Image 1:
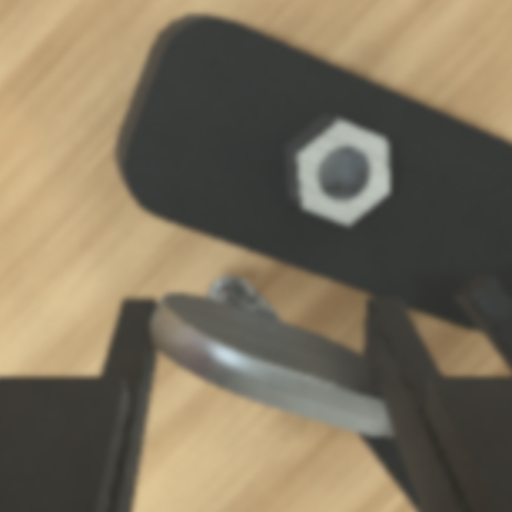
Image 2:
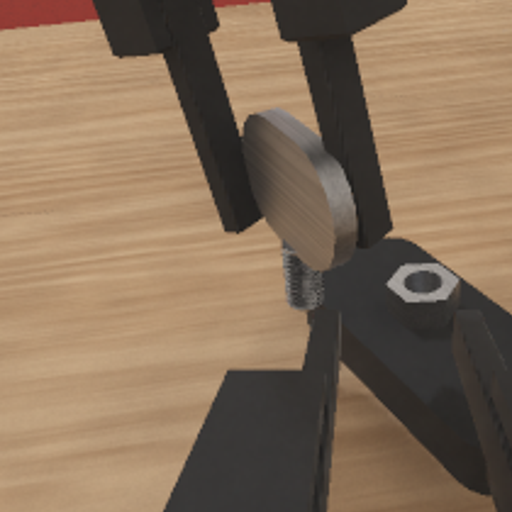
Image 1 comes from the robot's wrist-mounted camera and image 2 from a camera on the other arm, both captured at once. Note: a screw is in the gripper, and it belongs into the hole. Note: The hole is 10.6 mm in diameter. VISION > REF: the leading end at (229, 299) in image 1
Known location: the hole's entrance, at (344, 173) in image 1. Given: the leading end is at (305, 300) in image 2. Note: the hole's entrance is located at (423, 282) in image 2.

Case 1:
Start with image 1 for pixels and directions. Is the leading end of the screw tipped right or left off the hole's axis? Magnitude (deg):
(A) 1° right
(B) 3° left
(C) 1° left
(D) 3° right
B
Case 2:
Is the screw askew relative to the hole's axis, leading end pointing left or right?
Left
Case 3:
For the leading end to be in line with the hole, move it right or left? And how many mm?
Right, 22.1 mm
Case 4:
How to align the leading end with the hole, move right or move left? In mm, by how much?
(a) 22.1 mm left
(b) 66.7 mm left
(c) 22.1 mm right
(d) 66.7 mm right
c
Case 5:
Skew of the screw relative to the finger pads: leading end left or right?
Left
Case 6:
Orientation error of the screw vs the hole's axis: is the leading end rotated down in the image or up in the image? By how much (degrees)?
0°
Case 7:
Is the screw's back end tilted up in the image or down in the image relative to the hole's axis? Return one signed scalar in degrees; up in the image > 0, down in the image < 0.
0
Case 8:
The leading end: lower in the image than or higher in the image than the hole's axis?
Lower
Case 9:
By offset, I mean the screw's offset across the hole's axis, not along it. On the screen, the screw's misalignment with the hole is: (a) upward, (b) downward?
(b) downward
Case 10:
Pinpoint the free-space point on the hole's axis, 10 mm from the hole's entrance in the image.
(362, 184)
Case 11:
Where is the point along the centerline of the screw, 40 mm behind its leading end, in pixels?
(297, 378)
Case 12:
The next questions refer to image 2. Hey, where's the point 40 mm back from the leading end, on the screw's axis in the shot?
(294, 162)
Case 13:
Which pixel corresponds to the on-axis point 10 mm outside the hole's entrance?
(422, 250)
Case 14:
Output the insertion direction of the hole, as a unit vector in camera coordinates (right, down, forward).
[0.05, 0.77, 0.64]
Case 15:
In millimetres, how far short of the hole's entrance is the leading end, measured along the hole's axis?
0.4 mm
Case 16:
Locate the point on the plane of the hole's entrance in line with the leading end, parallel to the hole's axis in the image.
(305, 301)
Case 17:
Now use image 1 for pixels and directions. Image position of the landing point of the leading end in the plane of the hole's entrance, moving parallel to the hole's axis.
(228, 298)
